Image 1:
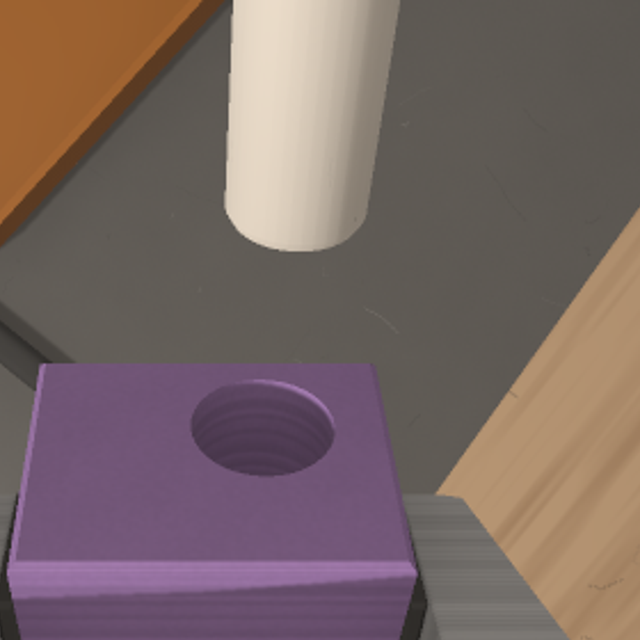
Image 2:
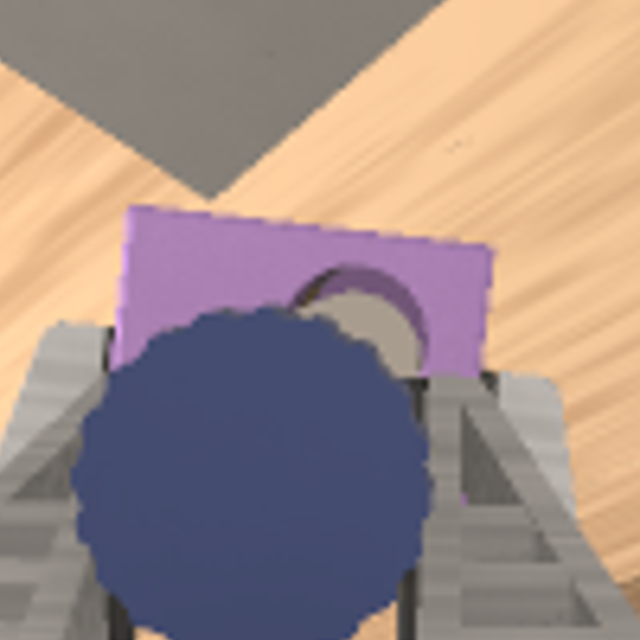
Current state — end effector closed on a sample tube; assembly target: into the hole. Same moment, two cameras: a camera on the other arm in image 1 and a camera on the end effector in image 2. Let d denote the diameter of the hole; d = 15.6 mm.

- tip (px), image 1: [294, 217]
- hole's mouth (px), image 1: [262, 425]
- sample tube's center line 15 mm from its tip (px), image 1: [312, 38]
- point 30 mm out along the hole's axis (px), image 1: [283, 159]
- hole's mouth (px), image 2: [353, 339]
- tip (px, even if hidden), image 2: [353, 358]
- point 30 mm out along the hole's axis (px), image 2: [337, 354]
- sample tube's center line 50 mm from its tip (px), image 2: [321, 400]
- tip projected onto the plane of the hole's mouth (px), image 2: [365, 345]
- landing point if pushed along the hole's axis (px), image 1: [275, 428]
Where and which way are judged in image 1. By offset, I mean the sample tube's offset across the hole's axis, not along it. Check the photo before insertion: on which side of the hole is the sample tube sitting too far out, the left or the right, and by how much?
The right, 1 mm
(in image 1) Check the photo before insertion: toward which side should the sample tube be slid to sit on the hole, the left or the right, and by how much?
The left, 1 mm
